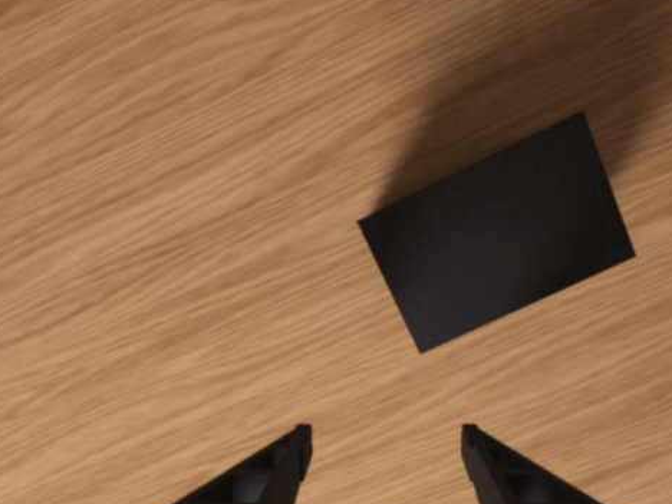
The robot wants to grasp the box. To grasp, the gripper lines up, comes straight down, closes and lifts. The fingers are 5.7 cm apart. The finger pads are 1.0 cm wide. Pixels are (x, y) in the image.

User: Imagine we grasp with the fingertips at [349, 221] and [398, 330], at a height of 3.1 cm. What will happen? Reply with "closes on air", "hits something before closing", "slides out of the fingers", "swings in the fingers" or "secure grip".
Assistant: hits something before closing
